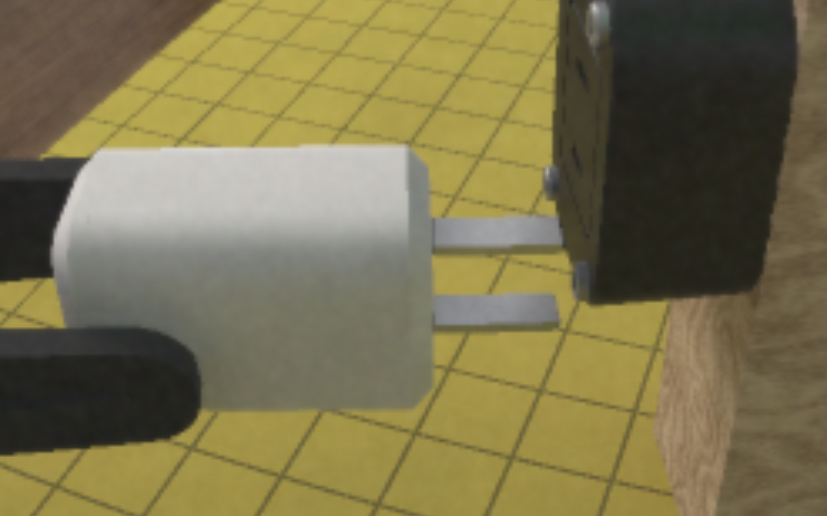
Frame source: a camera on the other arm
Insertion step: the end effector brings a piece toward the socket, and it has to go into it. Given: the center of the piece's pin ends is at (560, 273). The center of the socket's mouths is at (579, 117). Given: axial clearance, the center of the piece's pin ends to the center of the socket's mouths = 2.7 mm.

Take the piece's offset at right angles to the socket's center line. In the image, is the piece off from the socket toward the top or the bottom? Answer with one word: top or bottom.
bottom
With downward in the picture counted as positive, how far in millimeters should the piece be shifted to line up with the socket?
-20 mm
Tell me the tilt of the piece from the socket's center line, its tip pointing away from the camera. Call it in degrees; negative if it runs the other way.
-2.6
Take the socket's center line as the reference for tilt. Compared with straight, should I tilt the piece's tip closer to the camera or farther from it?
Farther from the camera.
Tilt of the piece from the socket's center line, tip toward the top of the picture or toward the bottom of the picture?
down
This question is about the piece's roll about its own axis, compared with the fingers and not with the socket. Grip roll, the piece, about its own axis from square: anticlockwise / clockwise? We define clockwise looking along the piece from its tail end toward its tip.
anticlockwise
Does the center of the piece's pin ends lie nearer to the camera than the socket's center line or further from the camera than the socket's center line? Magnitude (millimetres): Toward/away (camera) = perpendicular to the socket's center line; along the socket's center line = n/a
further, 6 mm
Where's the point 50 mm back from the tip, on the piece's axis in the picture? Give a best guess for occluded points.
(179, 279)
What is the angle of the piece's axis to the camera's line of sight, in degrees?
82.9 degrees
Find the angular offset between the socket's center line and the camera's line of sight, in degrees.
79.1 degrees
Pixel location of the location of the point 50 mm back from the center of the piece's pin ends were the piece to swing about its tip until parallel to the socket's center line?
(177, 295)
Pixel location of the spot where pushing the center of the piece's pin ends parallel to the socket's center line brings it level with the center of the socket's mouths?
(580, 272)
